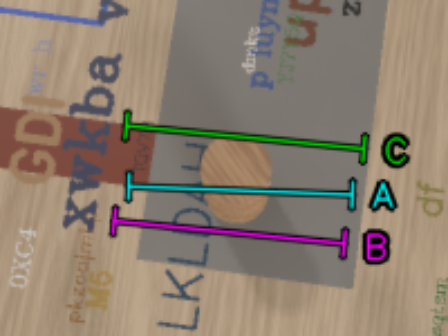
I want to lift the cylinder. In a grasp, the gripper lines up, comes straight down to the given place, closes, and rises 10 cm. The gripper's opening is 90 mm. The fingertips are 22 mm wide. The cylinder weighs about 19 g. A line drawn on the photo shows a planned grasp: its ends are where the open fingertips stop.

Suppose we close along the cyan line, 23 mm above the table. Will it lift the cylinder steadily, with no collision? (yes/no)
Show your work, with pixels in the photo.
Open fingertips: [128, 186] and [352, 194]
Way in: clear.
The fingers overlap it by 33 mm from their tips.
Width at the pads: 26 mm
Once gripped, the pads press on it head-on.
Weight: about 19 g
Center of mass: [236, 181], 4 mm horizontally from the middle of where it's gripped
The pads can hold that.
Answer: yes
